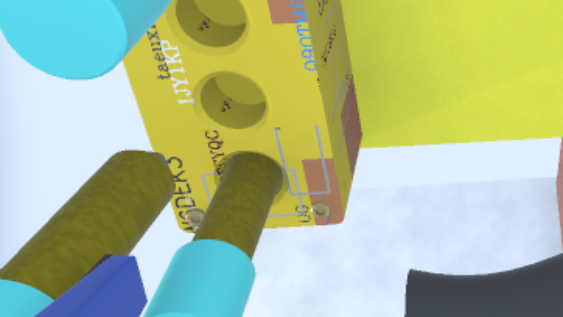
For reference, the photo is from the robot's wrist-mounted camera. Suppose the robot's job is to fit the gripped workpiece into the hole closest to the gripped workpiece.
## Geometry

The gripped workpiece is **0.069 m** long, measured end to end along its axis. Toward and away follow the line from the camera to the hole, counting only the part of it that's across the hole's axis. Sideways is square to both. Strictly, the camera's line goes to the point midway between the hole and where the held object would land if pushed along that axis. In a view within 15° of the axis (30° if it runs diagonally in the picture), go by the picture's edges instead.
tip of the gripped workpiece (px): [158, 158]
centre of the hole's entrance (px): [231, 105]
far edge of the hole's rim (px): [218, 127]
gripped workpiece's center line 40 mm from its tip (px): [44, 290]
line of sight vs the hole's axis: 33°
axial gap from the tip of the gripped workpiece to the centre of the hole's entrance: 29 mm
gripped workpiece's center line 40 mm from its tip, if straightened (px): [69, 299]
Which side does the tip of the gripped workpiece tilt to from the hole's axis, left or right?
right
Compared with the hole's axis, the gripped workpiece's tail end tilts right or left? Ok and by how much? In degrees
left, 5°
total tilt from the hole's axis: 5°
